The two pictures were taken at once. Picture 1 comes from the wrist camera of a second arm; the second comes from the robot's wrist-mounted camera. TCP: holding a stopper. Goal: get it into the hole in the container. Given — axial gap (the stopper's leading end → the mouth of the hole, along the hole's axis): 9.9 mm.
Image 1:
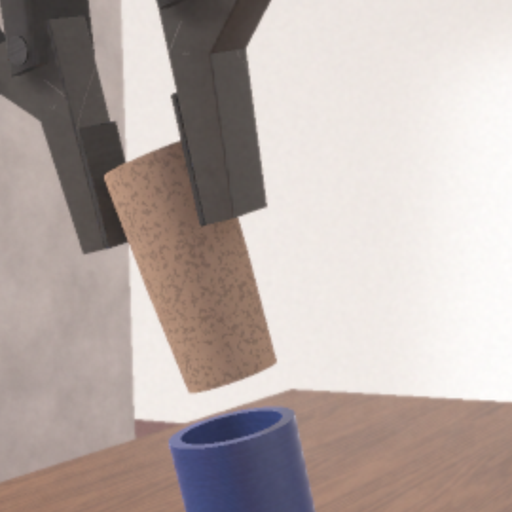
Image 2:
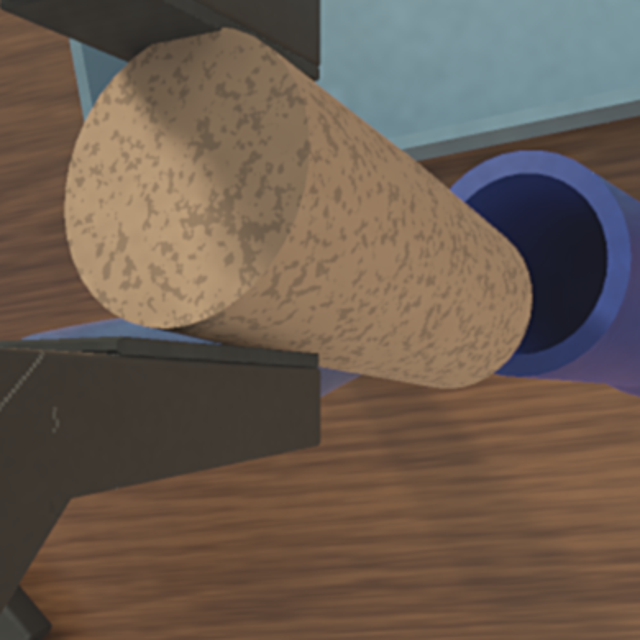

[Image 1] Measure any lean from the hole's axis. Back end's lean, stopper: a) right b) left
b
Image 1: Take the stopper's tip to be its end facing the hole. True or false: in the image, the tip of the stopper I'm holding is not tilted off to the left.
True
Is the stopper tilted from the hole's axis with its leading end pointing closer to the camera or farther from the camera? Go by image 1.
Closer
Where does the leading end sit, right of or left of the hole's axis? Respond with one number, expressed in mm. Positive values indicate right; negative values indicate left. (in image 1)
2.2
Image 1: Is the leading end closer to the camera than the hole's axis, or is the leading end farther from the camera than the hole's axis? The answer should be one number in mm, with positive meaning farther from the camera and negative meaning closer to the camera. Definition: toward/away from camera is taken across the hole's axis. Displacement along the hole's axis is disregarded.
-5.3
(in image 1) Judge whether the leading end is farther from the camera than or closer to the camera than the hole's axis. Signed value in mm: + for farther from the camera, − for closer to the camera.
-5.3
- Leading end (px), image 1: [232, 376]
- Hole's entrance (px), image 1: [230, 427]
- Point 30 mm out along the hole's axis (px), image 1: [193, 262]
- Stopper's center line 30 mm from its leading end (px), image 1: [175, 207]
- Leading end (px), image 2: [453, 305]
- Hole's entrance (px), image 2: [520, 264]
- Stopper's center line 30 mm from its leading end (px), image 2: [264, 216]
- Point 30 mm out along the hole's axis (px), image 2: [372, 215]
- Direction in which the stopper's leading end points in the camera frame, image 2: [0.44, 0.13, 0.89]
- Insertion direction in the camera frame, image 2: [0.44, 0.01, 0.90]
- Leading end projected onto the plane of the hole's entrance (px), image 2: [494, 313]
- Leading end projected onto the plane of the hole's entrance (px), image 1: [244, 431]
